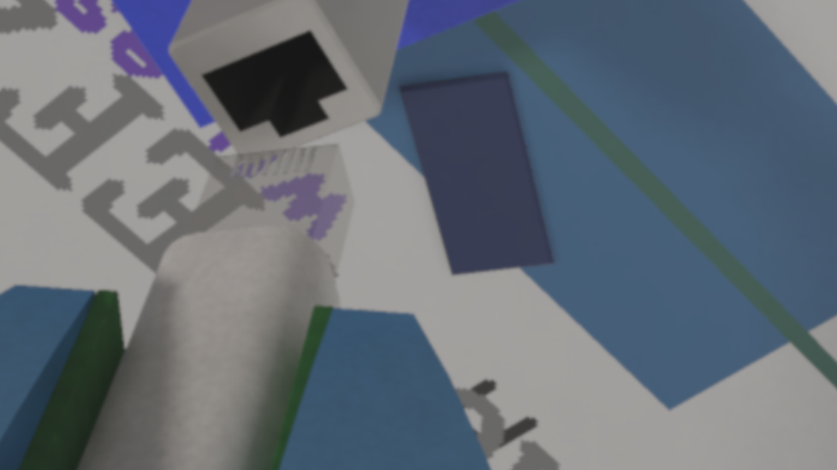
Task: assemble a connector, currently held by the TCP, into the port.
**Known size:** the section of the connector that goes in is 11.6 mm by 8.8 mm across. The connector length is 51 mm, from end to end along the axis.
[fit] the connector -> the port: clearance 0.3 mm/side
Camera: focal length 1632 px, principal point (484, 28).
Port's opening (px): (274, 82)
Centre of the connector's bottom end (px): (286, 178)
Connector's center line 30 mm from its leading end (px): (212, 409)
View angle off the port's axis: 35°
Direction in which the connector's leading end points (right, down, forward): [0.08, -0.51, 0.86]
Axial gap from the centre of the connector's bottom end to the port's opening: 8.9 mm
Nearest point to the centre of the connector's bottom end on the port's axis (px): (255, 134)
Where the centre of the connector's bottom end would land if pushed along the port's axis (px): (303, 123)

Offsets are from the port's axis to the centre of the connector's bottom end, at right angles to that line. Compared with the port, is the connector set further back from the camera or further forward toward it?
Further back

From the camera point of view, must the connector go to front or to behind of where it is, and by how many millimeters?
To front, 3.6 mm

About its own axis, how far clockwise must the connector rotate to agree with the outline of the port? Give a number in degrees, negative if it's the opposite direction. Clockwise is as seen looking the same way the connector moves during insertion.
-17

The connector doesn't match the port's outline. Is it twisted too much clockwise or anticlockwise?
clockwise

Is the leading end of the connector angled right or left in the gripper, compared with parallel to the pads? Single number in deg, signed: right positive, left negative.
0

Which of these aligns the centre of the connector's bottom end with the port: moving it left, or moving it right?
Left

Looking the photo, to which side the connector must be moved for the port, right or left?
Left
